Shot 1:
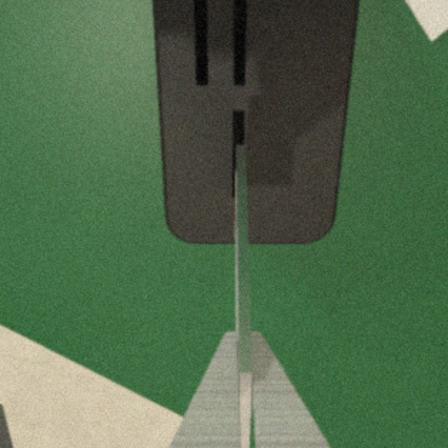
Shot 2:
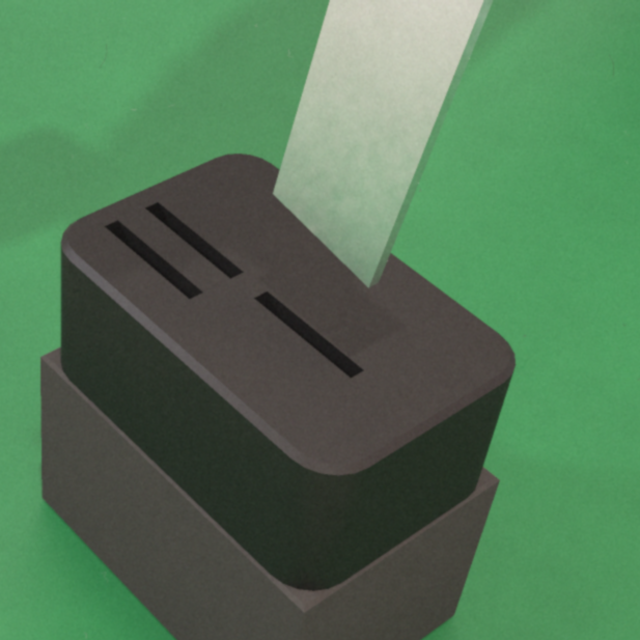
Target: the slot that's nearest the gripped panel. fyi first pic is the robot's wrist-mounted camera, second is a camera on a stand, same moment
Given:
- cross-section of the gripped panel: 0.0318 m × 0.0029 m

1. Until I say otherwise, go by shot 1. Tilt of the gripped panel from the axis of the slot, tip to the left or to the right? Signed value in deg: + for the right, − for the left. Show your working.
Tip at [239, 187]
50 mm back along its center line: [241, 287]
If it were straight, that would be at [243, 263]
The difference has a component of 2.7 px to the left
At about 3.62 px/mm, that's 2.7 / 3.62 = 0.7 mm
Its back end leans asin(0.7 / 50) = 1° that way, so its tip points to the right
Answer: 1
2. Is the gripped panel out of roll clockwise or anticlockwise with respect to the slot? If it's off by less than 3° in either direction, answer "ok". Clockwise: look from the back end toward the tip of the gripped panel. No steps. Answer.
ok
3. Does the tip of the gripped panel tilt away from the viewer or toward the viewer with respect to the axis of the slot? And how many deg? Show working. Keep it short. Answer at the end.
If it were straight, the gripped panel would be seen about 24° from end-on
It's seen about 33° from end-on
Its back end leans 33 - 24 = 9° away from the viewer, so its tip points toward the viewer
Answer: toward, 9°
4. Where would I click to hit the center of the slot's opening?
[238, 155]
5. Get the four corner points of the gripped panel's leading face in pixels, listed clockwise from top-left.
[236, 144], [245, 144], [243, 227], [234, 227]
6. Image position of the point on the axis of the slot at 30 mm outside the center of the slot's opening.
[239, 189]
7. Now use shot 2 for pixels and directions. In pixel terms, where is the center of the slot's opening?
[307, 333]
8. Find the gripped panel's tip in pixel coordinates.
[324, 237]
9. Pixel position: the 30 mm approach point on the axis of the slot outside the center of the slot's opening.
[325, 232]
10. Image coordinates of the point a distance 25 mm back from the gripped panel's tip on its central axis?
[353, 154]
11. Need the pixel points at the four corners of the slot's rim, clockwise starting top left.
[253, 298], [267, 291], [364, 370], [350, 378]
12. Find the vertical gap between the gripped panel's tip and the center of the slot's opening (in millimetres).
28.4 mm
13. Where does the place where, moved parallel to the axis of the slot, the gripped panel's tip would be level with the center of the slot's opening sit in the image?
[308, 333]
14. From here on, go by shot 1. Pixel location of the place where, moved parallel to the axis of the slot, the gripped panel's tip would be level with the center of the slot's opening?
[238, 155]
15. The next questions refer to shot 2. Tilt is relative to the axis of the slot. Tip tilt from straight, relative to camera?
6° away from the camera.
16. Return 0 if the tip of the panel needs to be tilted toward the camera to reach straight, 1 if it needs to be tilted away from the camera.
0
